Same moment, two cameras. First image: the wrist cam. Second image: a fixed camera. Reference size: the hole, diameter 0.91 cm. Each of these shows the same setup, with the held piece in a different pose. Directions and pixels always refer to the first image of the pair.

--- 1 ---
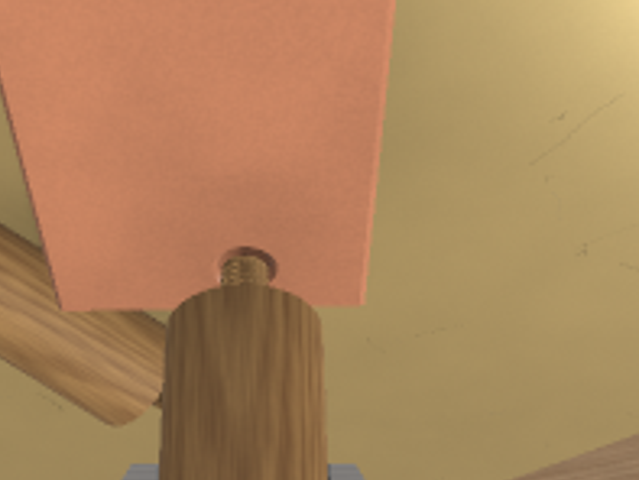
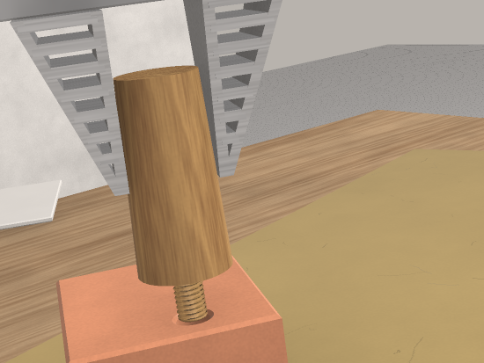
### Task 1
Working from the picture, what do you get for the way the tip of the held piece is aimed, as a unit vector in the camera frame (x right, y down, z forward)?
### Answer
[-0.01, -0.66, 0.75]

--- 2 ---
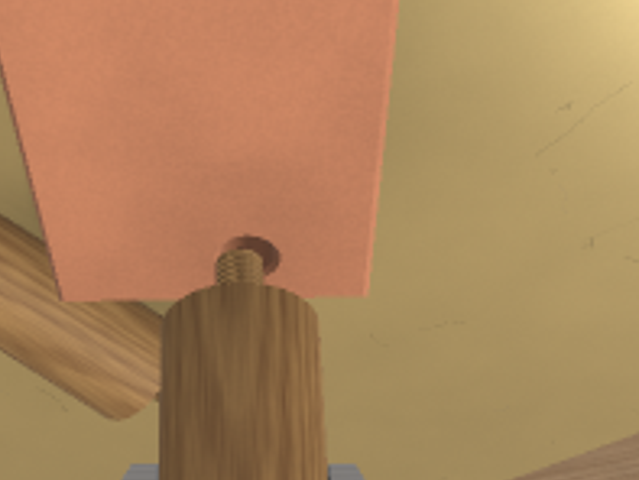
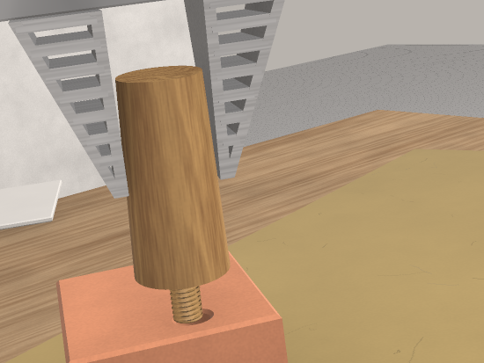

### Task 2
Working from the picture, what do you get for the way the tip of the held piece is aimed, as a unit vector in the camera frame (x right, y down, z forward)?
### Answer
[-0.03, -0.70, 0.72]

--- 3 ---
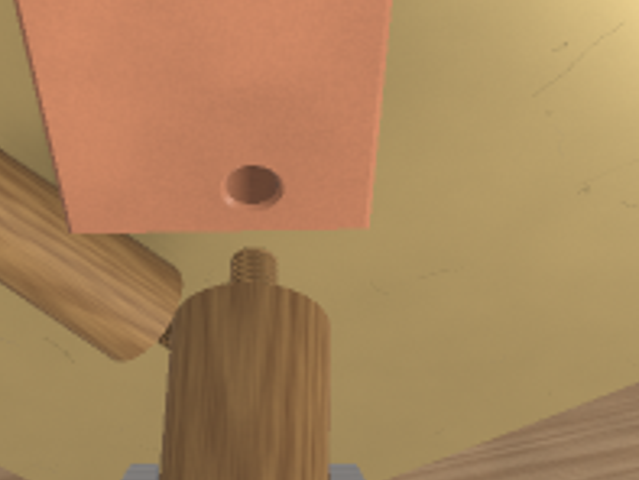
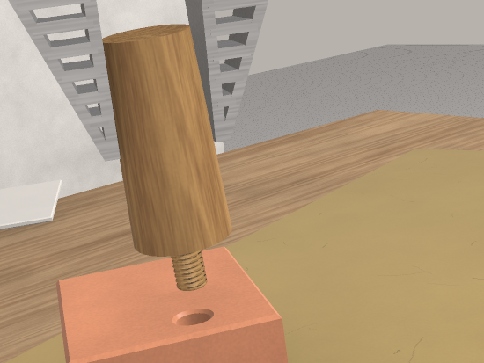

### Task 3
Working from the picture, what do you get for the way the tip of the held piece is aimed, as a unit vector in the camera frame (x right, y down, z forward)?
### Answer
[0.03, -0.71, 0.71]

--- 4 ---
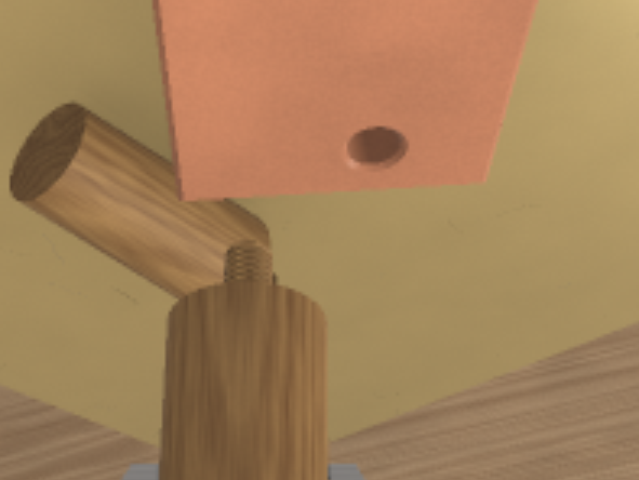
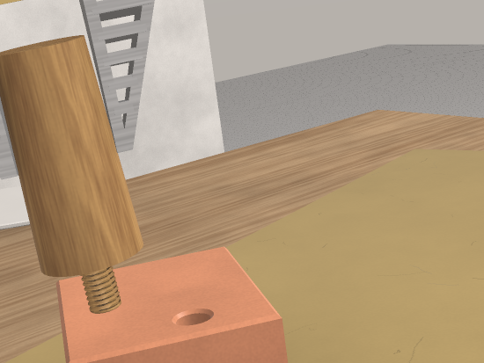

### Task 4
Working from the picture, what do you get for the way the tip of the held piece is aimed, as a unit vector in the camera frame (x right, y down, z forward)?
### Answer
[0.01, -0.74, 0.67]

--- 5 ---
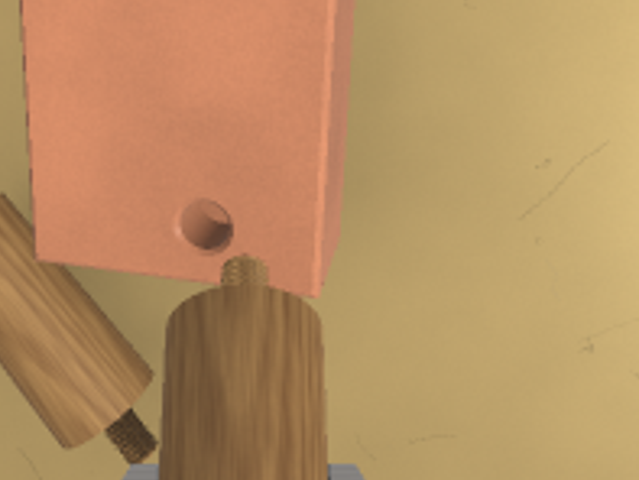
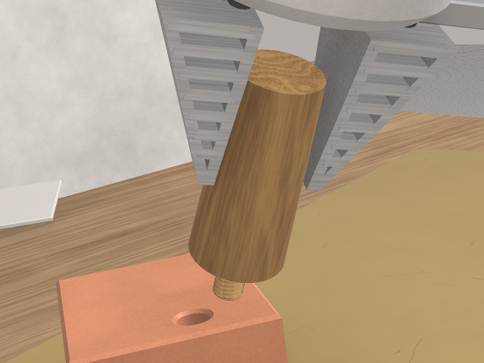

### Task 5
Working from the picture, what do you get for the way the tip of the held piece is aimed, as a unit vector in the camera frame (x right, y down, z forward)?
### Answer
[-0.01, -0.66, 0.75]
